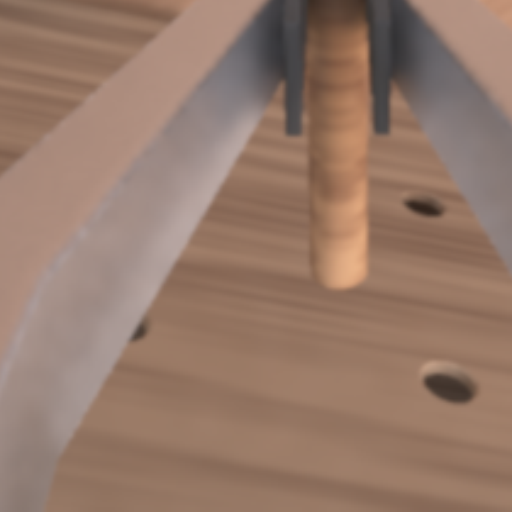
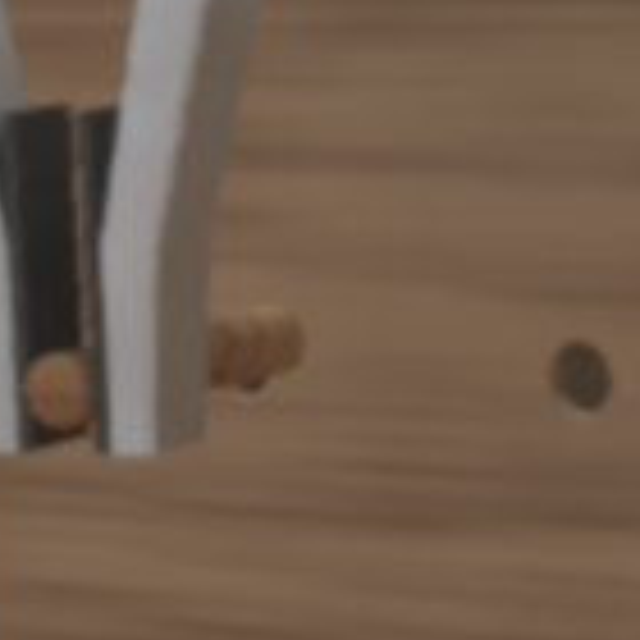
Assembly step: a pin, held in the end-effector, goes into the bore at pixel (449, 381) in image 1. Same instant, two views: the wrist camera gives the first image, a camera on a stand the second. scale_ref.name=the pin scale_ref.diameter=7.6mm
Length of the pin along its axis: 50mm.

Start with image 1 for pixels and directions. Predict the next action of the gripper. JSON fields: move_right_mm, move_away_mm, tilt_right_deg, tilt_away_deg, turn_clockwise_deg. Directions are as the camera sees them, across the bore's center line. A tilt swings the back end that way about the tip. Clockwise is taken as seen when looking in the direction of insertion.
{"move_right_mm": 18.6, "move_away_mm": 10.1, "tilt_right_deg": 13, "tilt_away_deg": 4, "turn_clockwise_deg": 0}
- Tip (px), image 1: (338, 274)
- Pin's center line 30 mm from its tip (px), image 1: (337, 69)
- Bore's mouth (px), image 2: (242, 362)
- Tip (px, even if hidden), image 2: (276, 339)
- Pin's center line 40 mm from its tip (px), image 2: (101, 381)
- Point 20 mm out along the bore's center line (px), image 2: (126, 384)
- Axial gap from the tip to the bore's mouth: 17.7 mm
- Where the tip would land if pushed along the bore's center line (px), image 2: (378, 319)
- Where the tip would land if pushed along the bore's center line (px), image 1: (310, 383)
